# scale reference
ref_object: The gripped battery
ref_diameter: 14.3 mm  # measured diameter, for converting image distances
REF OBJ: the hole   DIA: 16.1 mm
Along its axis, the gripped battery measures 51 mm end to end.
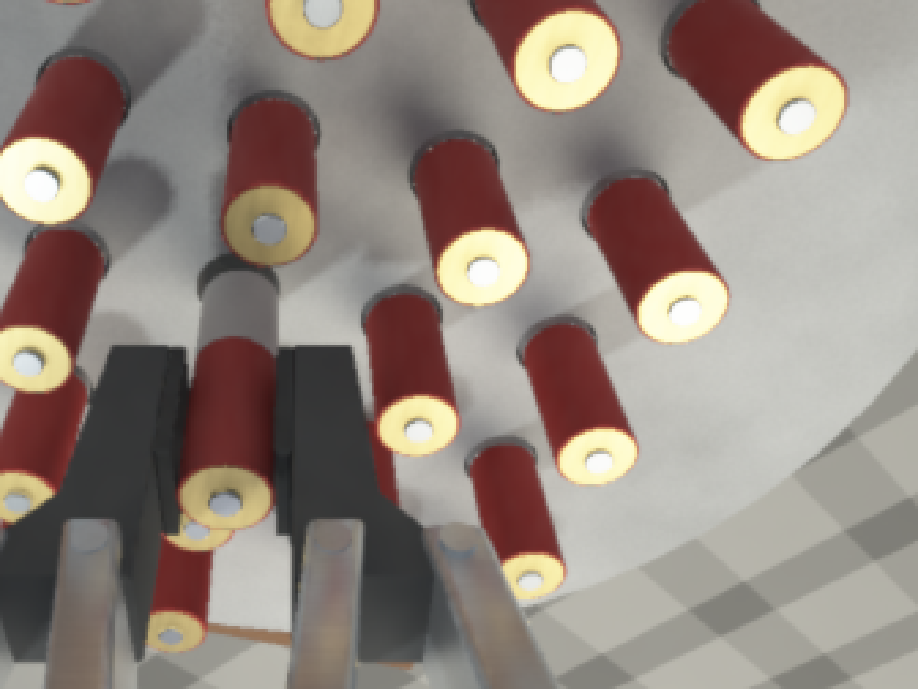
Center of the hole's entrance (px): [238, 288]
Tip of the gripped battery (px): [241, 301]
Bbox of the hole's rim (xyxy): [196, 252, 280, 322]
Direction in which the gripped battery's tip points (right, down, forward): [0.00, -0.59, 0.81]
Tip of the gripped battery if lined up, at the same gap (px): [237, 302]
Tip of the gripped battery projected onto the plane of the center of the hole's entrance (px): [242, 287]
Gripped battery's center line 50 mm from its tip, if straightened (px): [224, 498]
